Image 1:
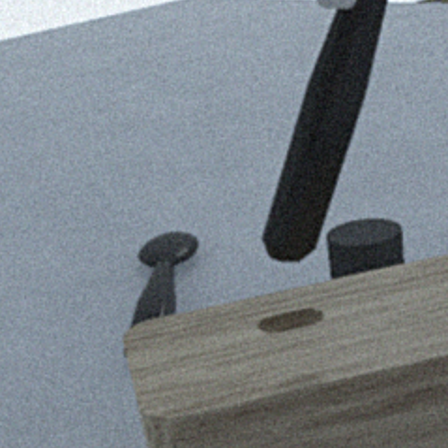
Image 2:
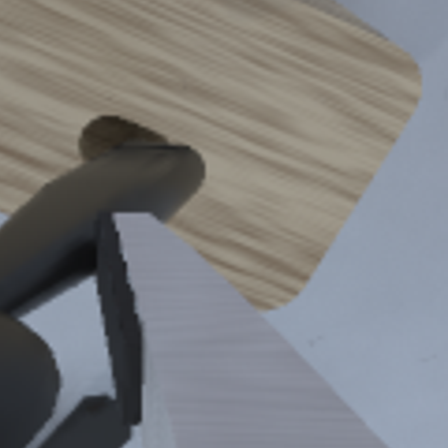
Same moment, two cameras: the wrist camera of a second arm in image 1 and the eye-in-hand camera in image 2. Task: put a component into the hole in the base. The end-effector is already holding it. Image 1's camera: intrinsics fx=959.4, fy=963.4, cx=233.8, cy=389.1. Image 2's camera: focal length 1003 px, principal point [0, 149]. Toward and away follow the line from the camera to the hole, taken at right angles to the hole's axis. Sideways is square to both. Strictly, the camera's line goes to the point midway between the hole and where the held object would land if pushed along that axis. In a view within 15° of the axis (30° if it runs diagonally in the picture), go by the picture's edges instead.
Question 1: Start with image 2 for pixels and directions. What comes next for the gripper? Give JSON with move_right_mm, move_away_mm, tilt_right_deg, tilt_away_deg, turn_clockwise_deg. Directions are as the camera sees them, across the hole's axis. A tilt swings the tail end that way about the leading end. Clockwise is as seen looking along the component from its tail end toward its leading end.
{"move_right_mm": -4.9, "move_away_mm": 3.9, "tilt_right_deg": 15, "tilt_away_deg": 19, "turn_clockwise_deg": 25}
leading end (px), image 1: [284, 258]
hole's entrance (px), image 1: [290, 320]
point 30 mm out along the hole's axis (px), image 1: [276, 214]
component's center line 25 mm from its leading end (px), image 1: [313, 163]
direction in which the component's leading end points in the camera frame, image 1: [-0.27, 0.86, 0.43]
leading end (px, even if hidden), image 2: [160, 165]
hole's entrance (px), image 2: [126, 150]
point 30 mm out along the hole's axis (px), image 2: [147, 219]
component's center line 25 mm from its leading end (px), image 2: [125, 191]
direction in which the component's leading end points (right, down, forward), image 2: [0.35, -0.13, 0.93]
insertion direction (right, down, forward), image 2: [0.00, -0.36, 0.93]
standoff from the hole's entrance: 20.4 mm
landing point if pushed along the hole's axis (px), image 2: [144, 123]
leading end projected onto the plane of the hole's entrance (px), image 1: [293, 329]

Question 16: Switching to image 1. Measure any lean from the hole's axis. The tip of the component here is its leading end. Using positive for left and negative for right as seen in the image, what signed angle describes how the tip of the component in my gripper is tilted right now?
23.9°

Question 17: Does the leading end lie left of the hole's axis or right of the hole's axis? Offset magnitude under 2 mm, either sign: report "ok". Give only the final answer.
ok
